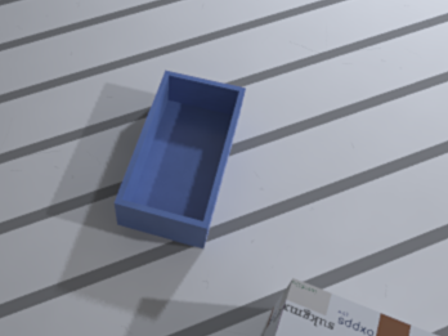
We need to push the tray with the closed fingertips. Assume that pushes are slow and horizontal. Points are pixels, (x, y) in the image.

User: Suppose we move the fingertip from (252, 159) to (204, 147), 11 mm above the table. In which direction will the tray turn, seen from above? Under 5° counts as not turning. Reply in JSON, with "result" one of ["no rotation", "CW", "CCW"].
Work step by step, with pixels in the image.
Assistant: In the image, it goes mostly left.
The center of mass is at (183, 157).
The push's line passes above the center of mass.
Pushing left, above the center of mass, turns it counterclockwise.
Answer: {"result": "CCW"}
